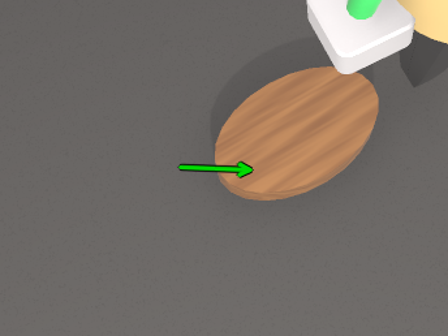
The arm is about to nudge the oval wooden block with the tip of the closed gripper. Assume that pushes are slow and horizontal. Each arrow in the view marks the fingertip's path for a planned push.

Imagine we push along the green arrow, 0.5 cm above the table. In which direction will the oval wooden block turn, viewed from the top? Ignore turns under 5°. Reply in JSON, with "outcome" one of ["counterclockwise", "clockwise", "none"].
{"outcome": "counterclockwise"}
